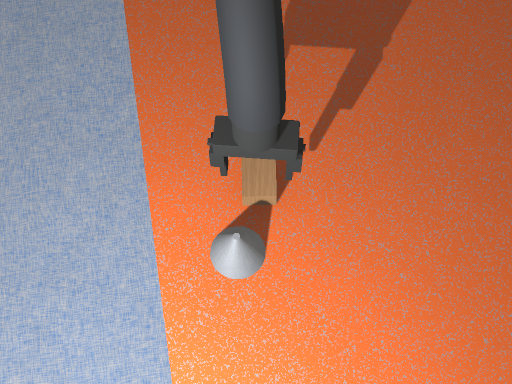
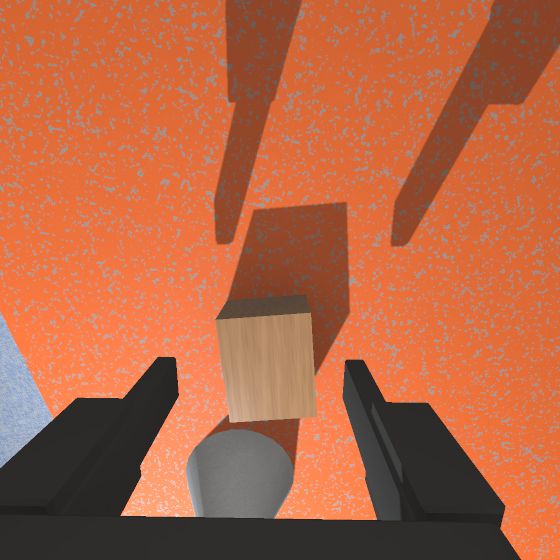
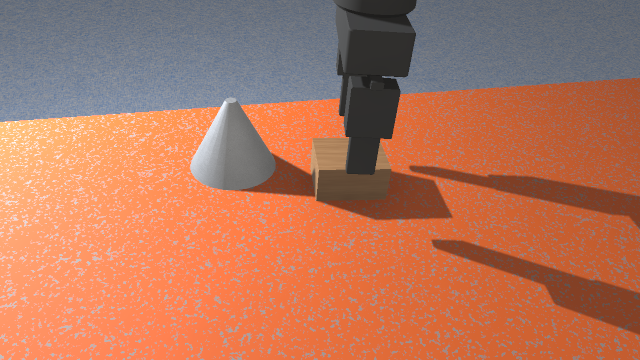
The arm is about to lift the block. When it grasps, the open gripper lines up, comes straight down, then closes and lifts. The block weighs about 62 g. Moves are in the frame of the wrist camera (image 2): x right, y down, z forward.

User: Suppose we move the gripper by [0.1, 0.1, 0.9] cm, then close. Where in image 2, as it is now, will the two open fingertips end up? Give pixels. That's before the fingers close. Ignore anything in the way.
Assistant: [186, 372] and [341, 375]

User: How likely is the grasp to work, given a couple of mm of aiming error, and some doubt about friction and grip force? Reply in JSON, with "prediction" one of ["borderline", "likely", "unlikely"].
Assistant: {"prediction": "unlikely"}

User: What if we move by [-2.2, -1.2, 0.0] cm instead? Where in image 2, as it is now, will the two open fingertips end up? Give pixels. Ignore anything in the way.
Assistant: [136, 351] and [300, 353]
